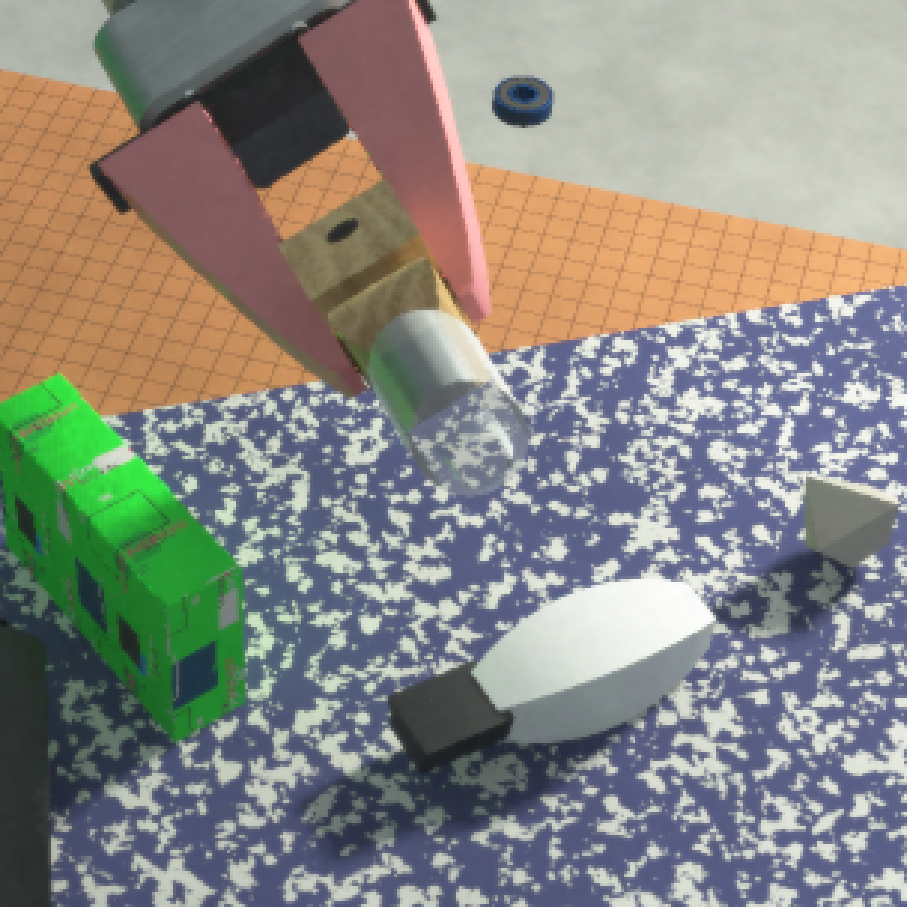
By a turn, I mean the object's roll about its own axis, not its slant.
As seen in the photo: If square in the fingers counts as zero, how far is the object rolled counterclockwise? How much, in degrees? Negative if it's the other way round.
0
